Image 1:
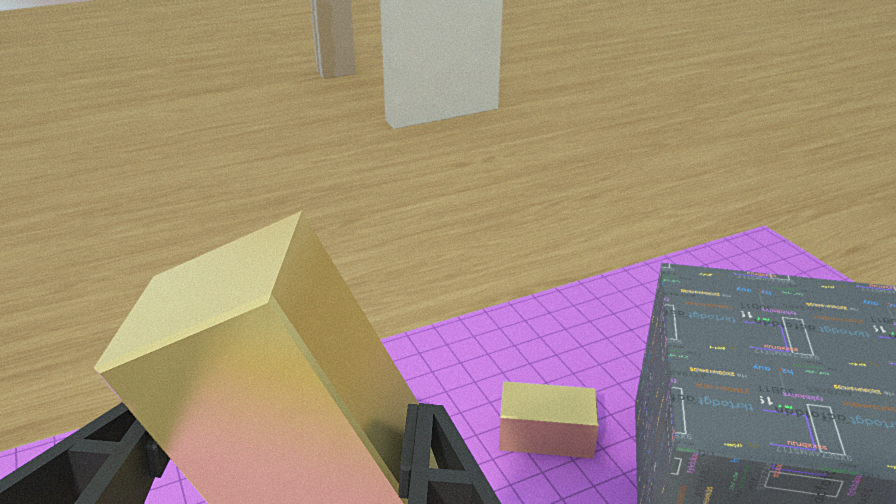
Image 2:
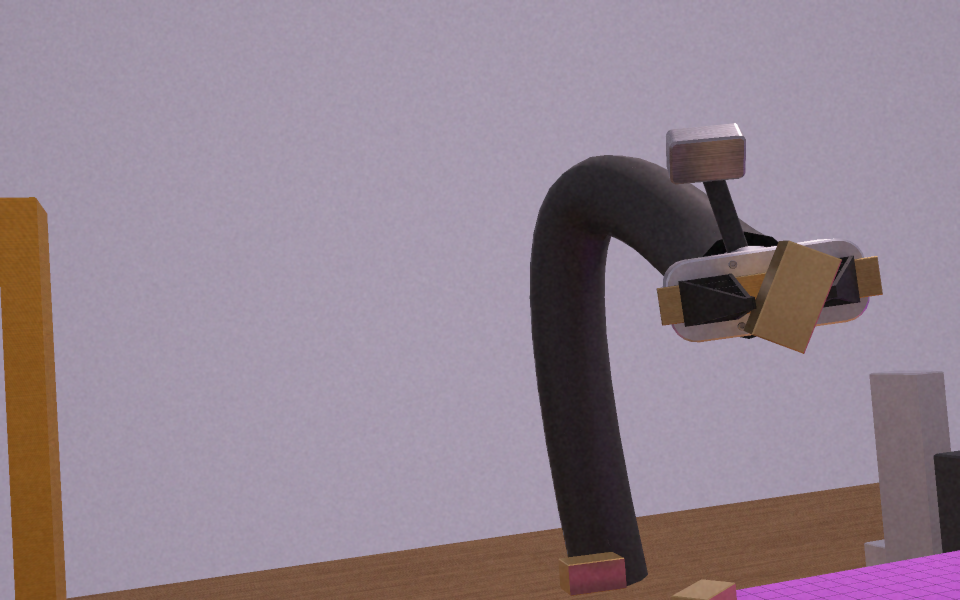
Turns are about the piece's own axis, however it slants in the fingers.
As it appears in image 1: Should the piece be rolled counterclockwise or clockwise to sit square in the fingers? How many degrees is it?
Clockwise, 29.2°
